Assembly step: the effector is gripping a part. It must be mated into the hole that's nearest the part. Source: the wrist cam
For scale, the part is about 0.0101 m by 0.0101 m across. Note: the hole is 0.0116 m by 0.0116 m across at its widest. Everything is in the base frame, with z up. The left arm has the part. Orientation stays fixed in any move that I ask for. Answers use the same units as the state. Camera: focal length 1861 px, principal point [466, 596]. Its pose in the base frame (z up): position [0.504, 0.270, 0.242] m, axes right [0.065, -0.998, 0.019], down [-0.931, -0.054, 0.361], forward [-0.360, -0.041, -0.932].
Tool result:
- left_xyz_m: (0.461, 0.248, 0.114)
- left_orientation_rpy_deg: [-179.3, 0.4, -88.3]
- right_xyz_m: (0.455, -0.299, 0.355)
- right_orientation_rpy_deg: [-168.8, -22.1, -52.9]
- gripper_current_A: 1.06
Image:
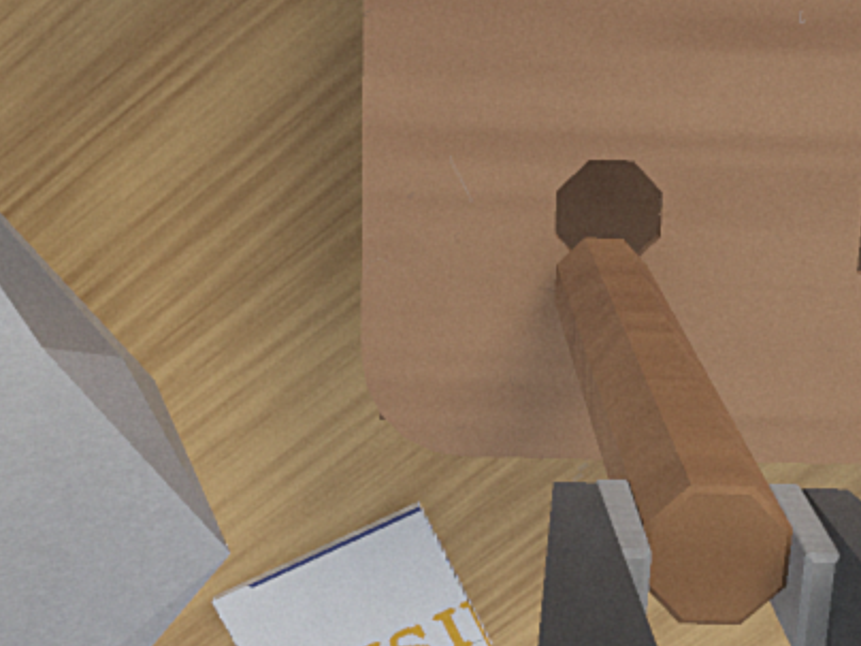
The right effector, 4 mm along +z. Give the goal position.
(0.455, -0.299, 0.359)
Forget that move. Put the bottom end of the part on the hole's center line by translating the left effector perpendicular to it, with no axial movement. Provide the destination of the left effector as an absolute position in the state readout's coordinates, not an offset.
(0.469, 0.248, 0.114)
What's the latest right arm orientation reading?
[-168.8, -22.1, -52.9]
